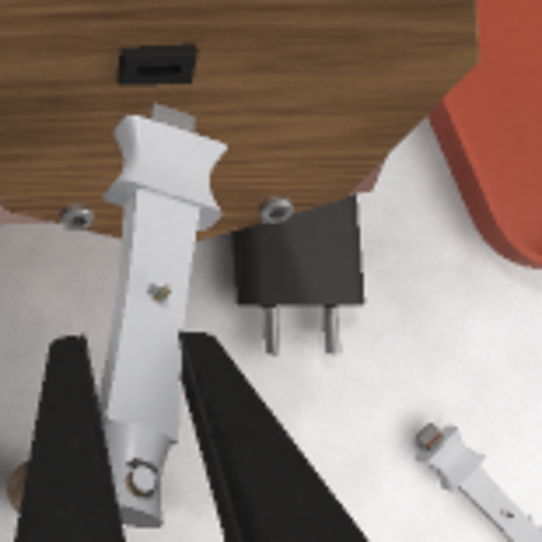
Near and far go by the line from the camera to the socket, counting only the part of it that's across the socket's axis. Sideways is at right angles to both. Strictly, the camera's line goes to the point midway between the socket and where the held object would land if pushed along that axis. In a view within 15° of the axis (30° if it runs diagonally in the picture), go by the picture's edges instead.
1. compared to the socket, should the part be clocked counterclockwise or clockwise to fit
counterclockwise
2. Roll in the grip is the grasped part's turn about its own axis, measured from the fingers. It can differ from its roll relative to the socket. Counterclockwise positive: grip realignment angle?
+12.7°
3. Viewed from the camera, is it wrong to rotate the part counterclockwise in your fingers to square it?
No
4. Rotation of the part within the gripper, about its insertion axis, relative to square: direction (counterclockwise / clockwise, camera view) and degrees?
clockwise, 12.7°
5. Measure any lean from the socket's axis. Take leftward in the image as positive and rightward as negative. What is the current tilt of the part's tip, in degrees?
-19.7°
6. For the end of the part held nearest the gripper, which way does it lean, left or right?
left
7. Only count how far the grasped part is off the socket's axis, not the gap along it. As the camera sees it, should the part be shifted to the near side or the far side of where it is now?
the far side
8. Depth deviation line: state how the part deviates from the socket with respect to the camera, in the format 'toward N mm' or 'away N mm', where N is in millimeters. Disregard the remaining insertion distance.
toward 1 mm
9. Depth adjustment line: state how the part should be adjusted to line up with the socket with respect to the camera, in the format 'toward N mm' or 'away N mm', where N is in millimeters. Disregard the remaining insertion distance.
away 1 mm
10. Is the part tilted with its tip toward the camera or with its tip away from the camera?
It's tilted 5.8° with its tip toward the camera.
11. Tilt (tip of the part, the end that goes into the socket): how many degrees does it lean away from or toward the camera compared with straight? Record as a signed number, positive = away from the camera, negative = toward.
-5.8°
